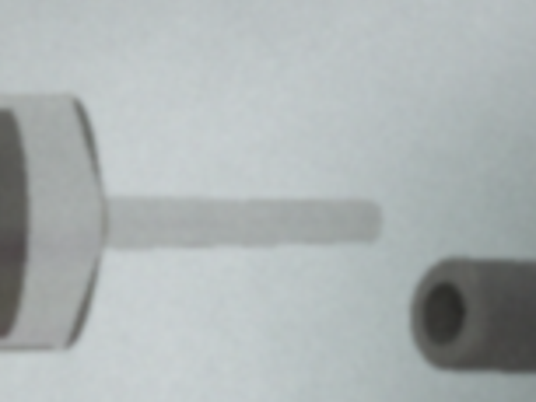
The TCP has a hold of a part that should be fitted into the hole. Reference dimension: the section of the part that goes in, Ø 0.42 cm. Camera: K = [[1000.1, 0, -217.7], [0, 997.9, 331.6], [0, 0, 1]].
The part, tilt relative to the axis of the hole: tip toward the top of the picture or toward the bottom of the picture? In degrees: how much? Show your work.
Tip at (370, 221)
20 mm back along its center line: (112, 223)
If it were straight, that would be at (114, 211)
The difference has a component of 12.0 px toward the bottom of the picture
At about 12.96 px/mm, that's 12.0 / 12.96 = 0.9 mm
Its back end leans asin(0.9 / 20) = 3° that way, so its tip points toward the top of the picture
Answer: 3 deg up

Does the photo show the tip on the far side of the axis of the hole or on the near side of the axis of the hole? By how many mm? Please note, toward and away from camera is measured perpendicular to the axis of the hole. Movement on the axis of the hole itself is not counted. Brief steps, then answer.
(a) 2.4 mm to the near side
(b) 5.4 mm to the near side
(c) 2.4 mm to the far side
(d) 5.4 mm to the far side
Tip at (370, 221), hole at (442, 314)
Gap along the axis ≈ 4.7 mm
Pushed straight in, it lands at (430, 223)
Its miss has a component of 21.0 px to the far side
Scale that way ≈ 8.64 px/mm
Offset = 21.0 / 8.64 = 2.4 mm
Answer: c

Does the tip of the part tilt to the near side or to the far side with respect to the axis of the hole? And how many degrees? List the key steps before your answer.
Tip at (370, 221)
20 mm back along its center line: (112, 223)
If it were straight, that would be at (114, 211)
The difference has a component of 1.2 px to the far side
At about 4.42 px/mm, that's 1.2 / 4.42 = 0.3 mm
Its back end leans asin(0.3 / 20) = 1° that way, so its tip points to the near side
Answer: 1 deg to the near side

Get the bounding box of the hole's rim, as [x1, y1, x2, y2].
[421, 281, 465, 346]

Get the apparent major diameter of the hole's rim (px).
65

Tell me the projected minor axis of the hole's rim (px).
43

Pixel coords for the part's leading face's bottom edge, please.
(369, 242)

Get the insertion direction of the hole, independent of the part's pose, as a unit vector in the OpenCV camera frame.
[1.00, 0.04, 0.02]

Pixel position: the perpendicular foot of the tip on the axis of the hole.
(381, 311)
